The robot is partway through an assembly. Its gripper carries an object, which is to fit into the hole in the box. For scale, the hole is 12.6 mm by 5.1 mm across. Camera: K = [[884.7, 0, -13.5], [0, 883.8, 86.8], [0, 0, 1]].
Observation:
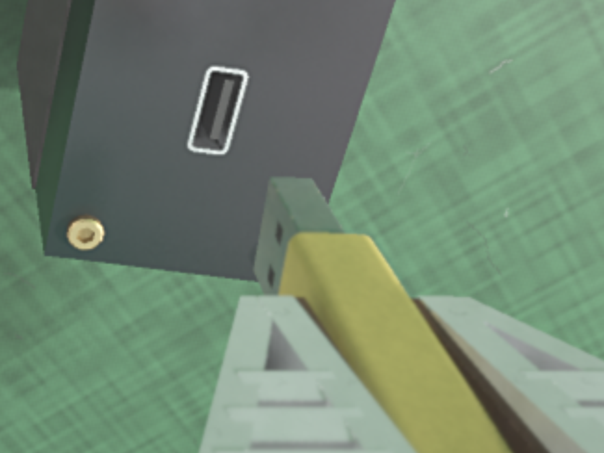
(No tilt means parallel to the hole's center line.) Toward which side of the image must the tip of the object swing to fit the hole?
Left
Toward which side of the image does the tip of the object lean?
Right
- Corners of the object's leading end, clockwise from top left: (269, 175), (312, 177), (293, 272), (252, 270)
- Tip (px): (281, 225)
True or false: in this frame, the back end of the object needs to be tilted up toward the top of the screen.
True
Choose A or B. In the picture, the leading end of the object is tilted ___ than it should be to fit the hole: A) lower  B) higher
B
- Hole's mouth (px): (217, 111)
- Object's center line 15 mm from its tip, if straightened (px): (334, 308)
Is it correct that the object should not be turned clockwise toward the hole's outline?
No
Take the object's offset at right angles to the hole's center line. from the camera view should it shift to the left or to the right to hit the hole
to the right
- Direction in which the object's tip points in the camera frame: [0.02, -0.41, 0.91]
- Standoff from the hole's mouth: 3.8 cm
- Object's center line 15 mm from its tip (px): (327, 314)
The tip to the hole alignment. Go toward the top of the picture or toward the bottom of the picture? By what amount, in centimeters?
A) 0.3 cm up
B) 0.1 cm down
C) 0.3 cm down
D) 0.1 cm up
C
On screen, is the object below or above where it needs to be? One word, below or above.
above
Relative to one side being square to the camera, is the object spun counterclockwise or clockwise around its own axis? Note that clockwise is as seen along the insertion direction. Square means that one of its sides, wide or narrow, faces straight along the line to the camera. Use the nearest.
Clockwise
